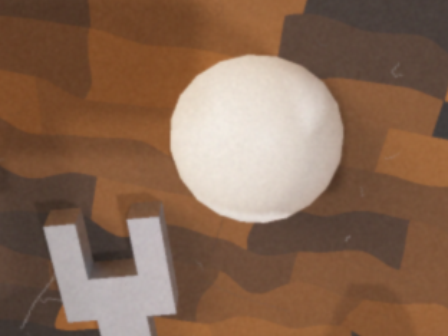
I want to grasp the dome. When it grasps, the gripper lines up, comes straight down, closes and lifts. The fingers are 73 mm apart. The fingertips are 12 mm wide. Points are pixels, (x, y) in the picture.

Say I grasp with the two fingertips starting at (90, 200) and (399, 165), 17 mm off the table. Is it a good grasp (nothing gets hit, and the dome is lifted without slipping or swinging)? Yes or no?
No
